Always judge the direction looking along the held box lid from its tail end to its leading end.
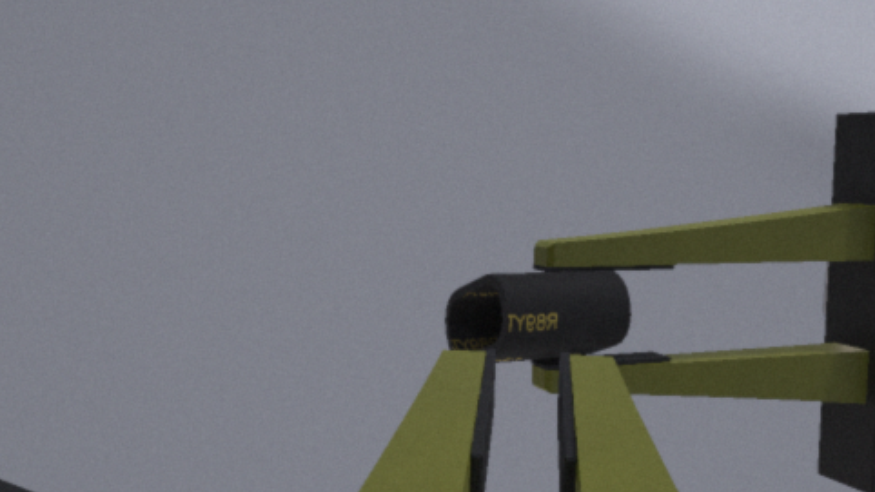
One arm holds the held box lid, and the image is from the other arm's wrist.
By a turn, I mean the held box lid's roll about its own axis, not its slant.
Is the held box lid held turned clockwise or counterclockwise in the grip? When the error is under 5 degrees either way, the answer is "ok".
clockwise
